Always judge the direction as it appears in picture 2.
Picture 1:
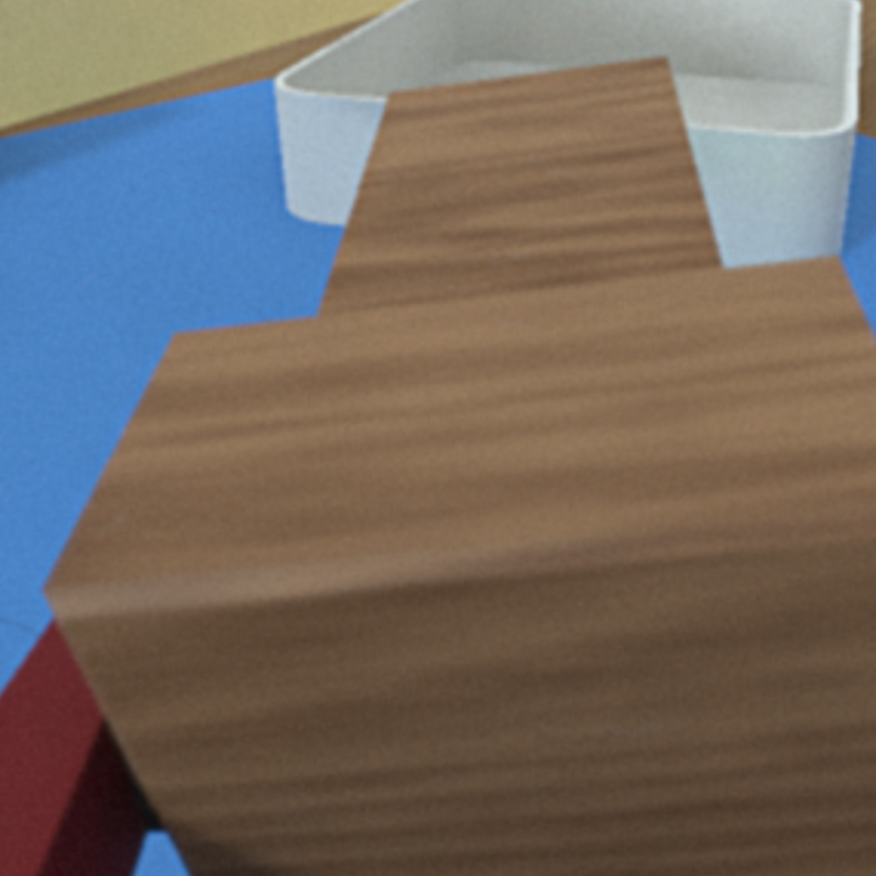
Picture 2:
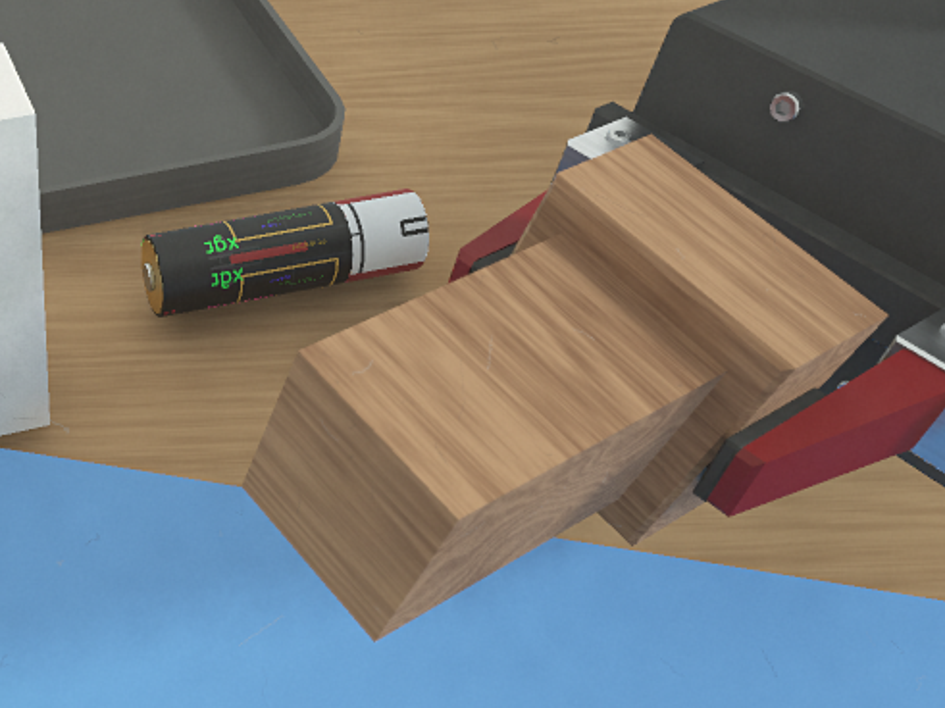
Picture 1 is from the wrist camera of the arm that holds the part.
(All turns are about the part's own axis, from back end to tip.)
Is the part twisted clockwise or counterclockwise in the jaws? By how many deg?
clockwise, 7.9°

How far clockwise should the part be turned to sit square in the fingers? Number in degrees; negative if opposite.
-7.9
